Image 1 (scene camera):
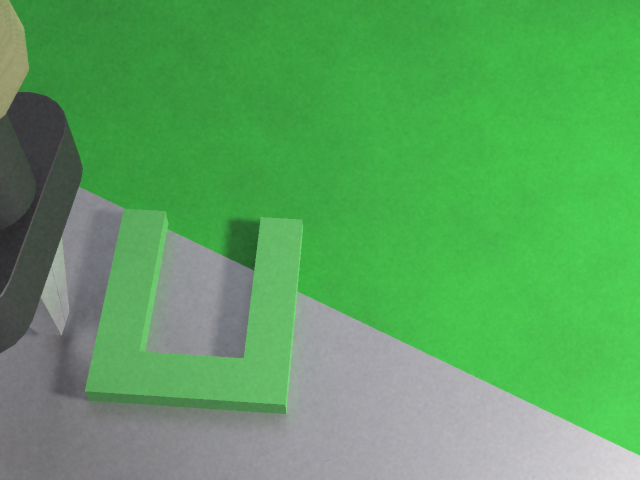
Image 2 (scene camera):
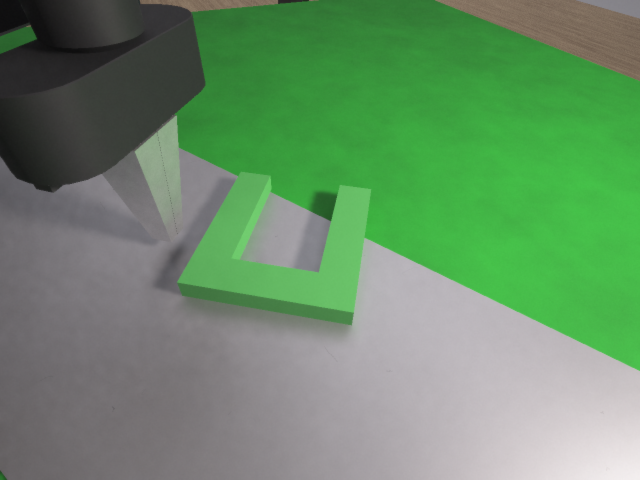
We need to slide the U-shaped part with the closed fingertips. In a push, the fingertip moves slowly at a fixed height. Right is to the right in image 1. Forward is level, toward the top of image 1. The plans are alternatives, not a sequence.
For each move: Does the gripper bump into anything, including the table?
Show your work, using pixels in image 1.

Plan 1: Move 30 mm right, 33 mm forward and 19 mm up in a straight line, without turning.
Path of the gripper's tip: (53, 322) to (109, 252)
Height above the table: 9 mm to 28 mm
Nothing is in the way.
Answer: No

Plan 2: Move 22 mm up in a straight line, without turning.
Path of the gripper's tip: (53, 322) to (43, 304)
Height above the table: 9 mm to 31 mm
Nothing is in the way.
Answer: No

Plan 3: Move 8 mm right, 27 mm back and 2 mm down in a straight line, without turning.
Path of the gripper's tip: (53, 322) to (62, 370)
Height above the table: 9 mm to 7 mm
Nothing is in the way.
Answer: No
